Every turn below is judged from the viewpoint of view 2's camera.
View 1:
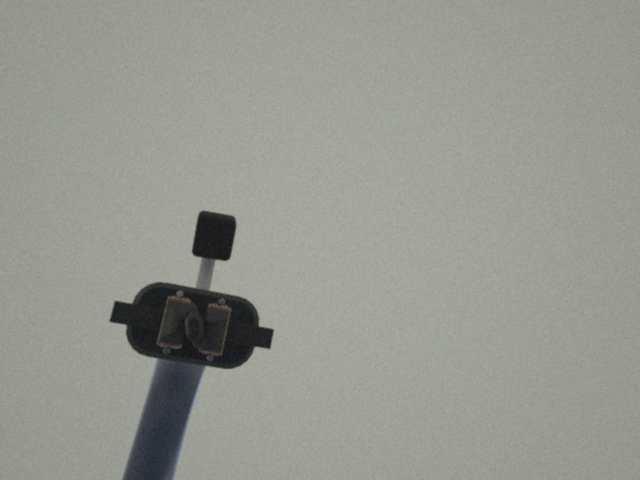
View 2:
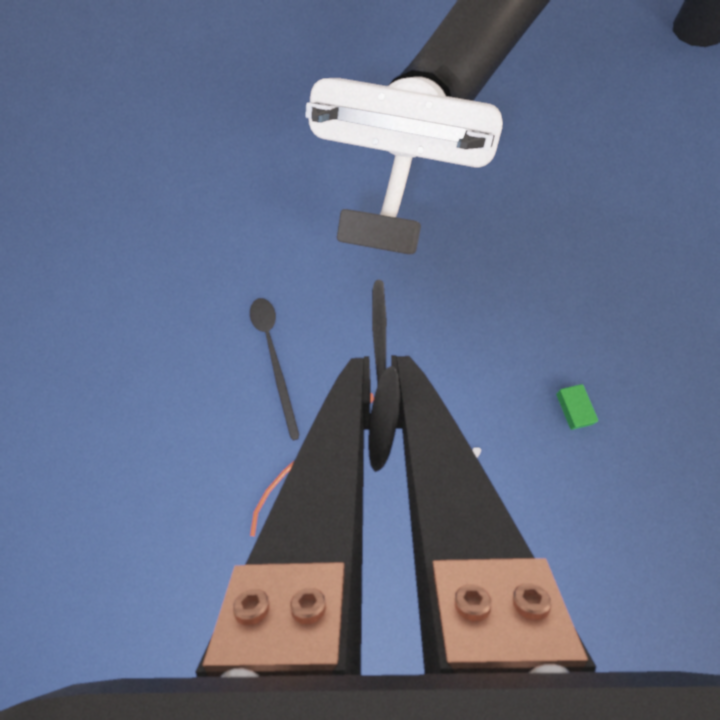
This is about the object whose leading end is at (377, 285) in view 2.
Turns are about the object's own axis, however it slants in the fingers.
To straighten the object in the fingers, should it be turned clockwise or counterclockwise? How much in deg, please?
counterclockwise, 17°
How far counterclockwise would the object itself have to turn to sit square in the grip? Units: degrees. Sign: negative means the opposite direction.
17
